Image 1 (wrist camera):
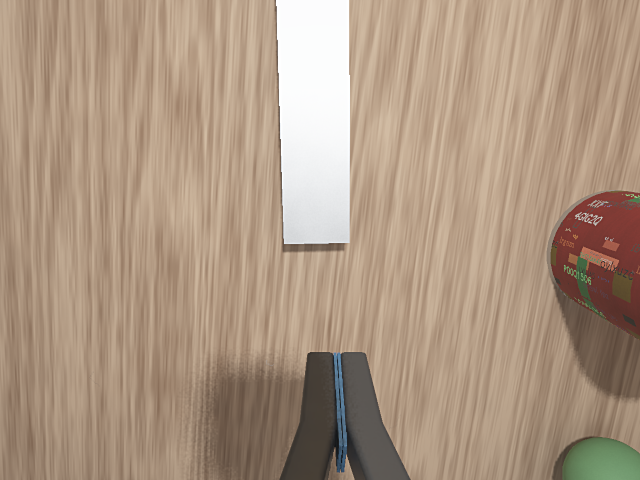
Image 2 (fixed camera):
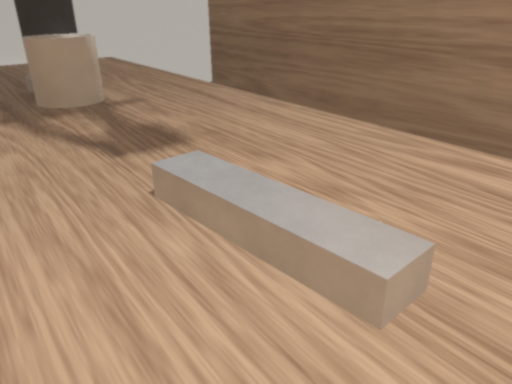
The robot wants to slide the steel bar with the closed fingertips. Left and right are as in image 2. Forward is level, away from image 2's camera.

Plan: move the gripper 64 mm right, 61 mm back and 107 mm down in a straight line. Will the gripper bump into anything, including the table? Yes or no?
No
